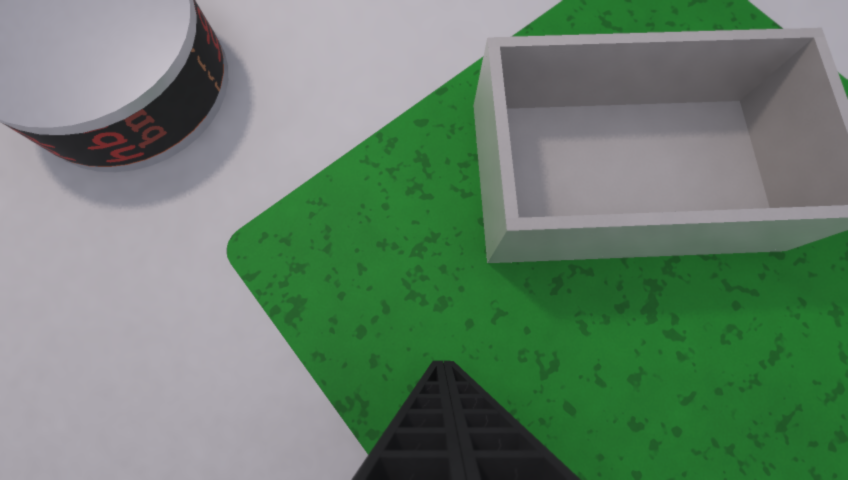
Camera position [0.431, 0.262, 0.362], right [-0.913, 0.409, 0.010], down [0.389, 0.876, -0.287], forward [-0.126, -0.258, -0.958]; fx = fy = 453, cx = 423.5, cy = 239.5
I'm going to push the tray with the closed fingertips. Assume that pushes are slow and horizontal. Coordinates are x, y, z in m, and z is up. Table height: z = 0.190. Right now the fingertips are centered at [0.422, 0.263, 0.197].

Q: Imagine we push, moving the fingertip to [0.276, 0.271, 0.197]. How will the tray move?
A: It slides, and turns counterclockwise by about 5° (seen from above).

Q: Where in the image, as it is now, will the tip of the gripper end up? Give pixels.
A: [795, 228]

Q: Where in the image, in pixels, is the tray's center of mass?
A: [639, 157]

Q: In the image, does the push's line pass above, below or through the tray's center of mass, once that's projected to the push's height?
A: Below it

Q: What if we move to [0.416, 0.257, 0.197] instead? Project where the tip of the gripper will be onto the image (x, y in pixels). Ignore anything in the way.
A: [450, 344]

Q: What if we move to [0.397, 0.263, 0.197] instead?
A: [507, 338]

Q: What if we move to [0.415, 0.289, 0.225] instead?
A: [512, 443]
